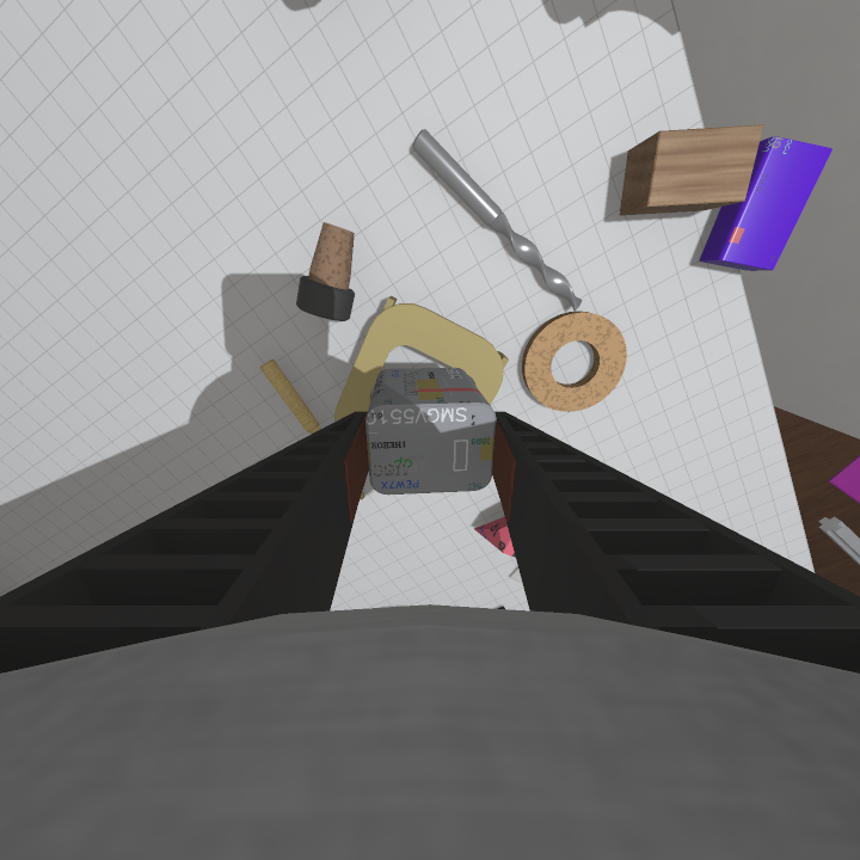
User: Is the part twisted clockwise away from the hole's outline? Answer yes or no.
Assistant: No

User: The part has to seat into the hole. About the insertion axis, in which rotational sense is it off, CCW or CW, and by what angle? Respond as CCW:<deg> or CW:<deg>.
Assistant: CCW:26.4

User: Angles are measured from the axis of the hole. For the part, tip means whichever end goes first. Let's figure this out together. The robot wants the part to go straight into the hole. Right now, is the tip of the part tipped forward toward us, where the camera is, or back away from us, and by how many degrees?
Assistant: Back away from us, 1.6 degrees.

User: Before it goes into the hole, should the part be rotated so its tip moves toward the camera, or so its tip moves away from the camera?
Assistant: It should be rotated so its tip moves toward the camera.

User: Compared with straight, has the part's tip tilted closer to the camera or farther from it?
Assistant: Farther from the camera.

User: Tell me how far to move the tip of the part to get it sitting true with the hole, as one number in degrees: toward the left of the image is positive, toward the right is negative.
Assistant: -4.6°

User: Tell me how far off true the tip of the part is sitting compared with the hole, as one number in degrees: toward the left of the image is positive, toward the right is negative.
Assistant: 4.6°
